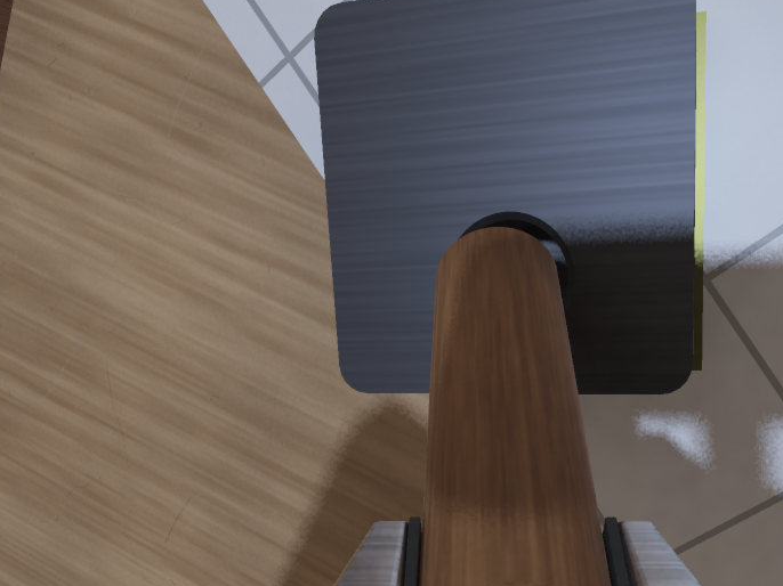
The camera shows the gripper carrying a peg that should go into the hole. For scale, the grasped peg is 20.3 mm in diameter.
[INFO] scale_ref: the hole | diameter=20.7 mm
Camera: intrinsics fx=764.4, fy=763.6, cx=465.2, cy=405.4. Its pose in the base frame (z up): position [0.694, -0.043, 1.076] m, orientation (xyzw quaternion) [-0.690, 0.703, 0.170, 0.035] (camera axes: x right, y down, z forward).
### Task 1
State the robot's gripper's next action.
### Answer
Tilt the peg's back end 14° left and 30° up in the image, pivoting on its tip. Then guide it straight in.
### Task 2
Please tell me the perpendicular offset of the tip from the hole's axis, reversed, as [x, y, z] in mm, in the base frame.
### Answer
[0.1, -0.1, 0.0]
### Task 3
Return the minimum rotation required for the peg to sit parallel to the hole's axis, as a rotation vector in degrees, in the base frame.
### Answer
[-14, 31, 0]
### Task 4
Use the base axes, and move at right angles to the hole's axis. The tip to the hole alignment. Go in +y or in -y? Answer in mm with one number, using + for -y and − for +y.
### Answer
0.1
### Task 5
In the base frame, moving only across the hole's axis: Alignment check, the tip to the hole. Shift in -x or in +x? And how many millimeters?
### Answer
0.1 mm +x
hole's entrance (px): [508, 279]
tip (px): [496, 281]
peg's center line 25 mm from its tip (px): [502, 375]
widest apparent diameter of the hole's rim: 118 px
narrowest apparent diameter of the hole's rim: 113 px
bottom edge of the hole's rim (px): [508, 337]
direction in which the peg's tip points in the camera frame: [0.00, -0.66, 0.75]
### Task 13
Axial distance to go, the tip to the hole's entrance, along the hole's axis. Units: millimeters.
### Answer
Can't tell exactly when looking along the axis: probably 1 to 16 mm. A side view would settle it.
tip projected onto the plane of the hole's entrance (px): [508, 280]
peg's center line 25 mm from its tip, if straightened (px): [451, 289]
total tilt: 34°
